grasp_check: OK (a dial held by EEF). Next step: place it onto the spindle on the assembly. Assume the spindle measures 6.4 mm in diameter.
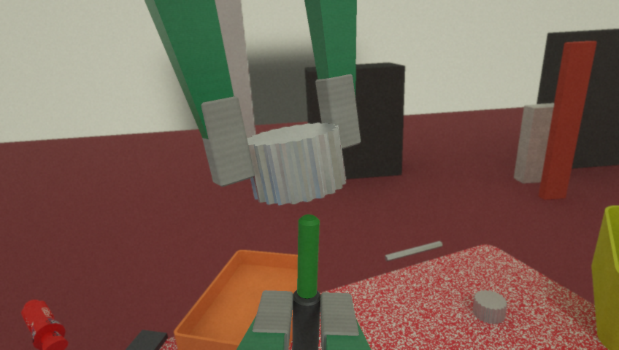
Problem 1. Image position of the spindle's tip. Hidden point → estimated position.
[309, 217]
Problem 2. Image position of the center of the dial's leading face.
[299, 186]
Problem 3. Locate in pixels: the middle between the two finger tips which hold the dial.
[293, 161]
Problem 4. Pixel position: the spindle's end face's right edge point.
[316, 217]
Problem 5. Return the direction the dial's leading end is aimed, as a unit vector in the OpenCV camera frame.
[0.16, 0.95, 0.28]
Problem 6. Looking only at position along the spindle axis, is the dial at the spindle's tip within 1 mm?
no
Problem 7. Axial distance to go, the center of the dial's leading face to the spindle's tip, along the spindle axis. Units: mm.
9 mm
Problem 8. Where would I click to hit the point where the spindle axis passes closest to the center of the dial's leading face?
[309, 191]
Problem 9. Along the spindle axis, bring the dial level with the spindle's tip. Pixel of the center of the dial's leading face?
[299, 213]
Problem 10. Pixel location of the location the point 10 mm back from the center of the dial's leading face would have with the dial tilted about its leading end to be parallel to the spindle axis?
[300, 154]
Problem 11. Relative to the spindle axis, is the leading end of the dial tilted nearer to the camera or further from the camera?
nearer
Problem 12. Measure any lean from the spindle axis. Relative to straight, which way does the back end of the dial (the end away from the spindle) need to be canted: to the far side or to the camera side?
Camera side
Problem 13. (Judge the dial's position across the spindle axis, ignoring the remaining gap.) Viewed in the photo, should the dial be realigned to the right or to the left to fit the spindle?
Right
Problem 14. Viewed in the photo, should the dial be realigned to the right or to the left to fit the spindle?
Right
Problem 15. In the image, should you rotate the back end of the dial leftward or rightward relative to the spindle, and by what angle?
Rightward, 10.6°
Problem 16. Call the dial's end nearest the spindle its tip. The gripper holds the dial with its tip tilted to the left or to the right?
The tip is tilted to the right.
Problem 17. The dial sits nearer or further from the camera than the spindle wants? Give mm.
Further, 3 mm.
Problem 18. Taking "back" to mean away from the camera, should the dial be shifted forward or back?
forward
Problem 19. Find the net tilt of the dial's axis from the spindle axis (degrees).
11.5
